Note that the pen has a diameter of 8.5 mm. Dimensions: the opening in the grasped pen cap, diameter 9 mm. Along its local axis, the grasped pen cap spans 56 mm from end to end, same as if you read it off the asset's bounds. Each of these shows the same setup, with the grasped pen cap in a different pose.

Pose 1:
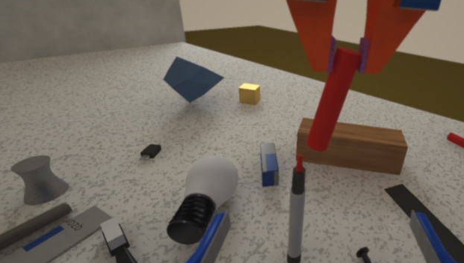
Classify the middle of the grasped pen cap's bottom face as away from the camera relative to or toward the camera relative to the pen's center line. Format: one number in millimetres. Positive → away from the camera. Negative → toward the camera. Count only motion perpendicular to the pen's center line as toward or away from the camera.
+1.4
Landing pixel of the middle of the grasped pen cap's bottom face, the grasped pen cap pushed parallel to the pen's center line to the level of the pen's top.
(315,154)

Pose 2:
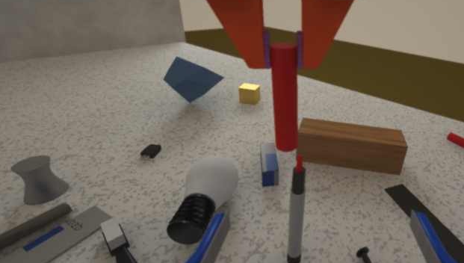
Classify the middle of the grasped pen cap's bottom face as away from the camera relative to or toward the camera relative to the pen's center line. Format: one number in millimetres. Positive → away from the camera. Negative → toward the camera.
-0.4
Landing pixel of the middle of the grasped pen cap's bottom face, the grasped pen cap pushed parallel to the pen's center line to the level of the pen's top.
(286,155)

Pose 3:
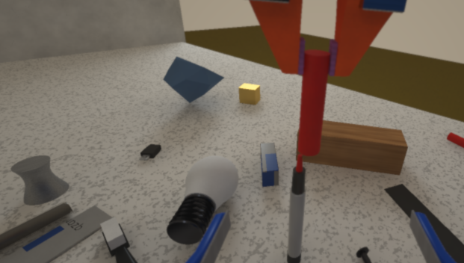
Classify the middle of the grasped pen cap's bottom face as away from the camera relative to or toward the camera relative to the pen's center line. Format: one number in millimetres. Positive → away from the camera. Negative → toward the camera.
-0.4
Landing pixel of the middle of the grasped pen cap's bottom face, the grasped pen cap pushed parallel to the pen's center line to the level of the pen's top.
(308,156)

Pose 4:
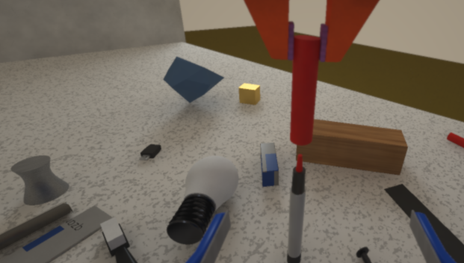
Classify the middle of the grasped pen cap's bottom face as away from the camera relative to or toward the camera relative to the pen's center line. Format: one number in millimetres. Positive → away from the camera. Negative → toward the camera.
0.0
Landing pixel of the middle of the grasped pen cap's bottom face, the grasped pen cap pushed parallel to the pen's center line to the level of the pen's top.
(300,155)
